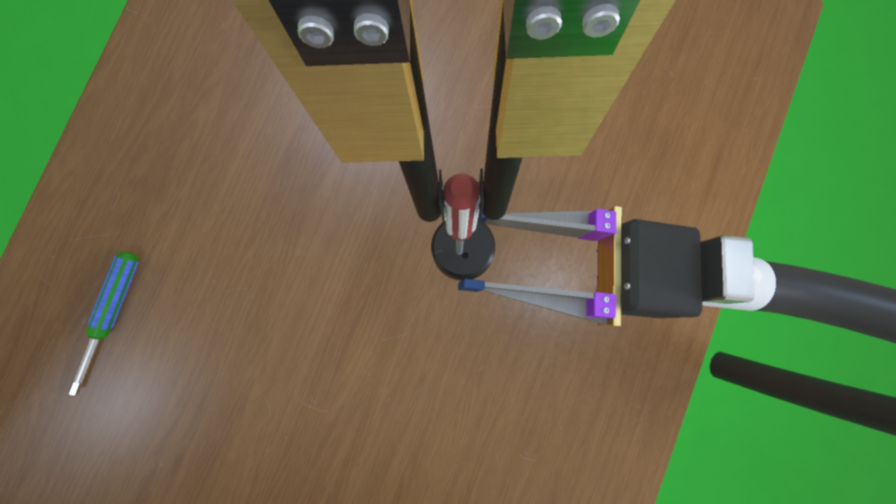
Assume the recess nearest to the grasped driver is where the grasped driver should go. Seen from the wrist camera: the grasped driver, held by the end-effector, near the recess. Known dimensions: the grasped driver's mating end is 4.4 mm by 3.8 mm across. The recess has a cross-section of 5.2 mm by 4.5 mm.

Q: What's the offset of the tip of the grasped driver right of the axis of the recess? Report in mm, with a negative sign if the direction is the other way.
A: -4.2

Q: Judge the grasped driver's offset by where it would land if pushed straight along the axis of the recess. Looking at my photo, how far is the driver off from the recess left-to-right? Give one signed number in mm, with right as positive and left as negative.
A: -4.2 mm

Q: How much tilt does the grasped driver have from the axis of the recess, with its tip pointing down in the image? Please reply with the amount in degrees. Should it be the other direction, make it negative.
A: -1

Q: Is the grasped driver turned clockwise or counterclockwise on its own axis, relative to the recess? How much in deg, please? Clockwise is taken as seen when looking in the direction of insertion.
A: Unclear from this view: somewhere between 25 deg clockwise and 13 deg counterclockwise. I'd look again from closer, or from another side.

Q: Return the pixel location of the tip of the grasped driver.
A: (459, 251)

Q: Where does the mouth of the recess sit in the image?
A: (465, 255)

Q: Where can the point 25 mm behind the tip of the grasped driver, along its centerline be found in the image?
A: (459, 244)

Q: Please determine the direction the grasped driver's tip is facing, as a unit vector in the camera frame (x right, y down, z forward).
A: [0.01, 0.18, 0.98]

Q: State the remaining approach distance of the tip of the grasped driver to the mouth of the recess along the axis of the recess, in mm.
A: Unclear from nearly end-on: about 6 to 36 mm. A look from the side would settle it.

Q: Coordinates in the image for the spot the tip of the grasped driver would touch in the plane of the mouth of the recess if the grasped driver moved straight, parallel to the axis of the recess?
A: (459, 254)
